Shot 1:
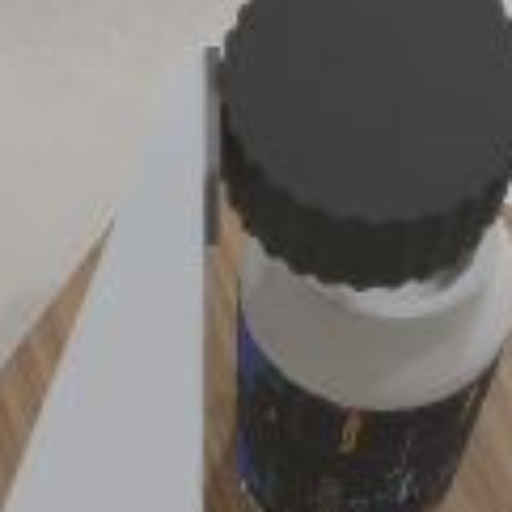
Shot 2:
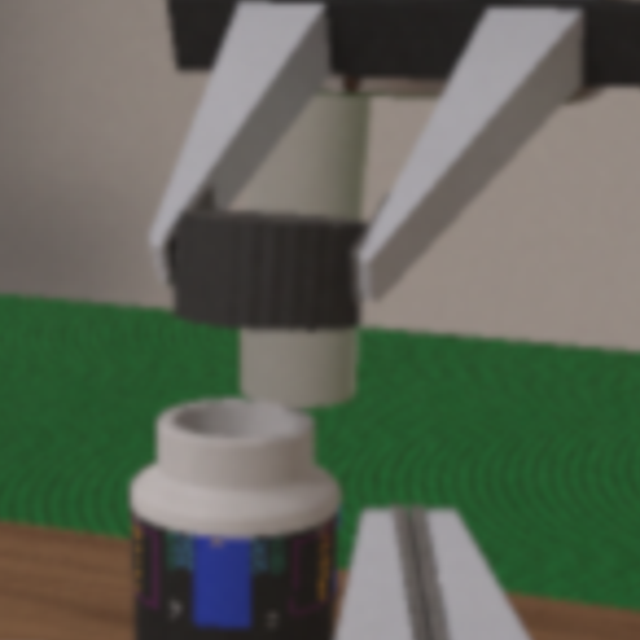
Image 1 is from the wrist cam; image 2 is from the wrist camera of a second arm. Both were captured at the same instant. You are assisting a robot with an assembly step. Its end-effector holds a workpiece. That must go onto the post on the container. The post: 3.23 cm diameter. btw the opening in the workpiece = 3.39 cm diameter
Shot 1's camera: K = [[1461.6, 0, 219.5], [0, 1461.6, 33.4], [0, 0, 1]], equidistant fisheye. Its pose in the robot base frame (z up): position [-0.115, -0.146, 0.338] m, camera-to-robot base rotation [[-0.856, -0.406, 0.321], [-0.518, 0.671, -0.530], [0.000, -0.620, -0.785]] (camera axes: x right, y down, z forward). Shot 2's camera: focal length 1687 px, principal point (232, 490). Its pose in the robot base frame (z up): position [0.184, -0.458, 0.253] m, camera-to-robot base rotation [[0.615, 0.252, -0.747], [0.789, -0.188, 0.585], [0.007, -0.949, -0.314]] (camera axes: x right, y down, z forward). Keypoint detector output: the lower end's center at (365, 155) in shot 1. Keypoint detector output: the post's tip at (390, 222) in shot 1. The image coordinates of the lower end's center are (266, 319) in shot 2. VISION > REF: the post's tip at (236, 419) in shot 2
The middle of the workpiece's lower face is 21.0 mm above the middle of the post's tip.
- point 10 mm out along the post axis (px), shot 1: (397, 185)
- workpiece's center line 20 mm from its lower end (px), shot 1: (378, 79)
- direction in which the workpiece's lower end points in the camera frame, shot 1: [0.01, 0.53, 0.85]
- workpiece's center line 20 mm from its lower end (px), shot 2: (272, 220)
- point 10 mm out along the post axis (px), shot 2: (236, 372)
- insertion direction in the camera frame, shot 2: [-0.01, 0.95, 0.31]
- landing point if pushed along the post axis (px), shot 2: (265, 419)
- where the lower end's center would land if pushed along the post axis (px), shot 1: (353, 237)
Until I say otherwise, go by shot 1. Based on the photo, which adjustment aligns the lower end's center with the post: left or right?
right
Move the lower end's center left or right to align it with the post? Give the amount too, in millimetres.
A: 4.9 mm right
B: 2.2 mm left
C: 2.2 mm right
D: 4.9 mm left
A
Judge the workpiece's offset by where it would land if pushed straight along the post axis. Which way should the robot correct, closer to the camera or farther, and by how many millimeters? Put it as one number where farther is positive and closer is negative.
+3.4 mm
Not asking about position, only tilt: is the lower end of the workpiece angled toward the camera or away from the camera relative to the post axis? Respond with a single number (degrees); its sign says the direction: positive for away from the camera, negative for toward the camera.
6.3
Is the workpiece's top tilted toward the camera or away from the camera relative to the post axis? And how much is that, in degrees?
toward, 6.3°
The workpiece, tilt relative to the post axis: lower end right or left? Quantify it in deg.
left, 1.0°
